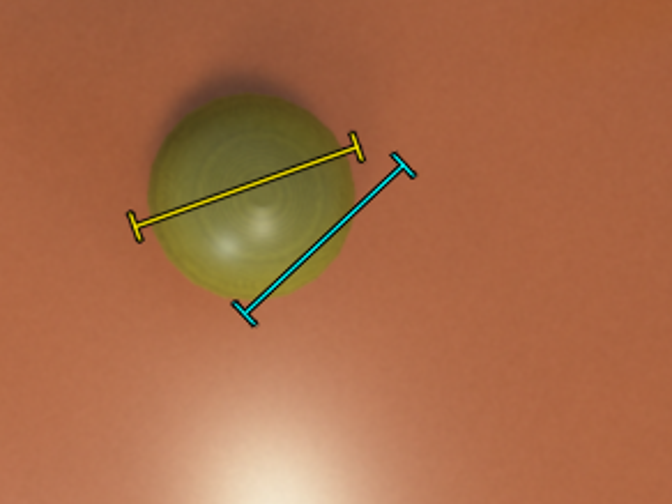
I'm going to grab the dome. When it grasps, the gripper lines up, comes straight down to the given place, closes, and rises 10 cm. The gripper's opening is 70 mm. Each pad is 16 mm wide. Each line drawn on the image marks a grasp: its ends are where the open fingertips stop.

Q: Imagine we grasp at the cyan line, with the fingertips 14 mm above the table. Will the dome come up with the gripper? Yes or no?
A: No
